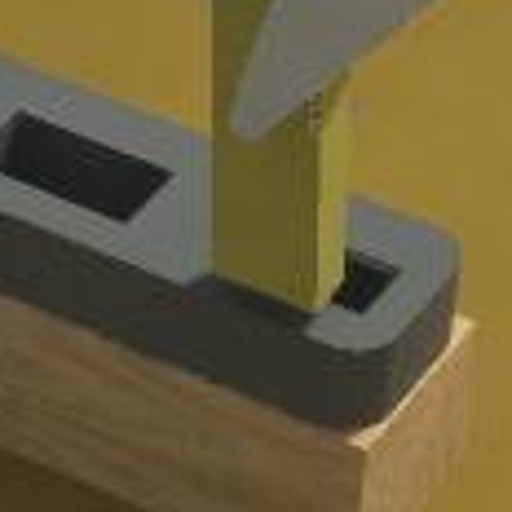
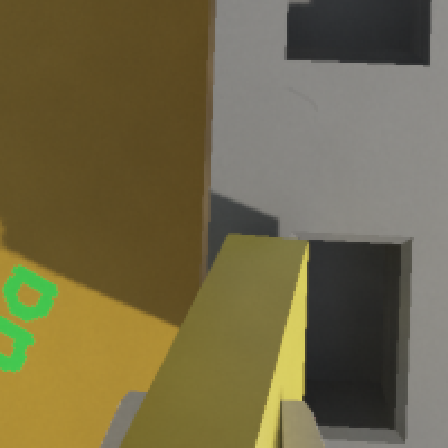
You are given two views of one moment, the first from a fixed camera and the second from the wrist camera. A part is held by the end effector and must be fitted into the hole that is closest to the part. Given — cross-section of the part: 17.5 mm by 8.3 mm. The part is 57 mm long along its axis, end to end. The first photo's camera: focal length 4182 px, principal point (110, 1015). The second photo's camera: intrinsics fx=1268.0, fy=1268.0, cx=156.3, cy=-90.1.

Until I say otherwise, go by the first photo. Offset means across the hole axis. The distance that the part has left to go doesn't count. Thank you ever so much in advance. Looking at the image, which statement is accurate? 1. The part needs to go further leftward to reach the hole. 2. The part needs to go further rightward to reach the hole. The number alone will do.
2
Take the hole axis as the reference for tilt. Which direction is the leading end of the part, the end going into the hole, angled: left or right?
right
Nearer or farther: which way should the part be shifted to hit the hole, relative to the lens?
Farther
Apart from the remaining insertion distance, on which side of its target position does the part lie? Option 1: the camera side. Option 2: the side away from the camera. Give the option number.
1
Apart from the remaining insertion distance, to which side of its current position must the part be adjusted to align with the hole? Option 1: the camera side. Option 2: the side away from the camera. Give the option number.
2
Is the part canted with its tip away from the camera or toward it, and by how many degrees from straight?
Tip away from the camera, 6.2°
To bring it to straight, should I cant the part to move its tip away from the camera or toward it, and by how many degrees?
Tip toward the camera, 6.2°
